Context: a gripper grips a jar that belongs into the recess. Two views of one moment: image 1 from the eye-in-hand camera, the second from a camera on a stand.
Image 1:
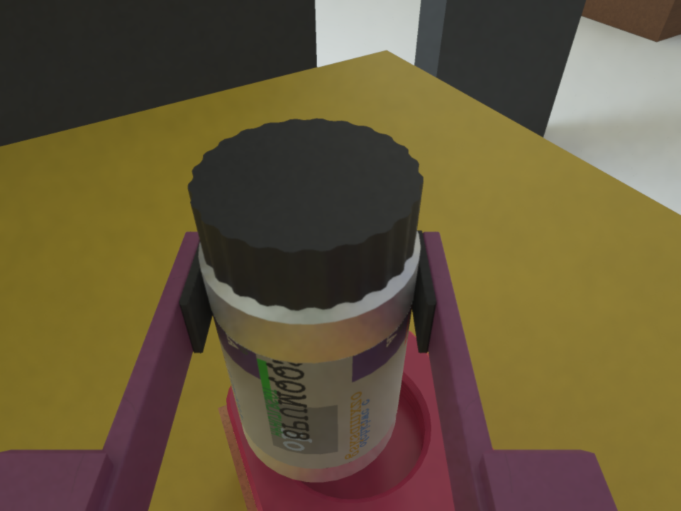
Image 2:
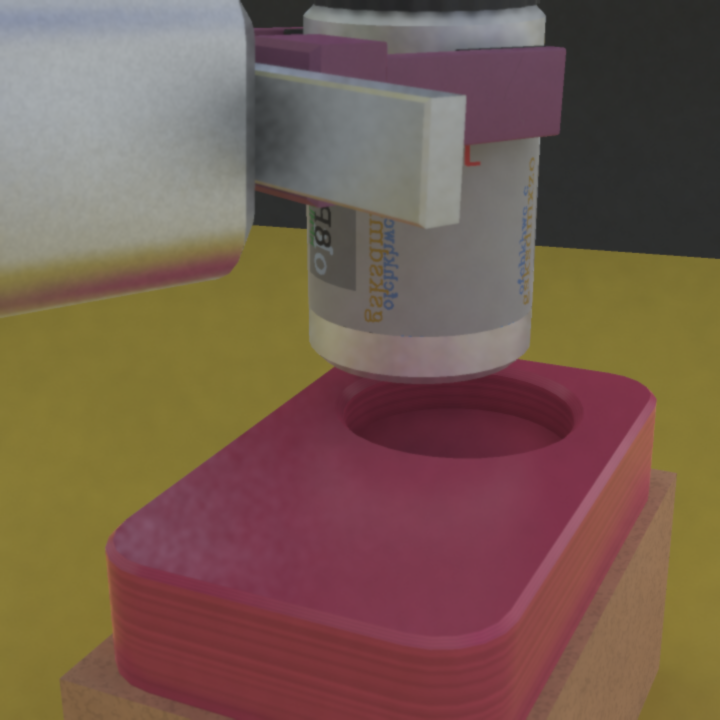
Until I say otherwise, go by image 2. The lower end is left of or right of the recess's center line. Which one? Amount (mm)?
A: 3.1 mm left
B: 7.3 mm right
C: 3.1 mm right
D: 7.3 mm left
D
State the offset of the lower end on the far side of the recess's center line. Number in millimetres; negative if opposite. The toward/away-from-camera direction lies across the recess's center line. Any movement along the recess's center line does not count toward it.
4.2
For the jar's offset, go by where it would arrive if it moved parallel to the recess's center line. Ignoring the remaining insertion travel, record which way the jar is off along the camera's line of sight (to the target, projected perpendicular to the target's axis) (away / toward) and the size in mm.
Away, 4.2 mm
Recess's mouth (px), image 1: (350, 419)
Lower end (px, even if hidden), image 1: (319, 408)
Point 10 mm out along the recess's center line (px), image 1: (350, 399)
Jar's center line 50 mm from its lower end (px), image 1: (312, 272)
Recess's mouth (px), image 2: (458, 405)
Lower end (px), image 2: (419, 347)
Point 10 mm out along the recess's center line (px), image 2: (459, 353)
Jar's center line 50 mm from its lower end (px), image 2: (423, 66)
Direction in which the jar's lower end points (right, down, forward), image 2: [0.00, 0.94, 0.35]
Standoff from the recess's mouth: 9.4 mm
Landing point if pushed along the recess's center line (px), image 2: (418, 396)
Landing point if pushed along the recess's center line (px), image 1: (320, 426)
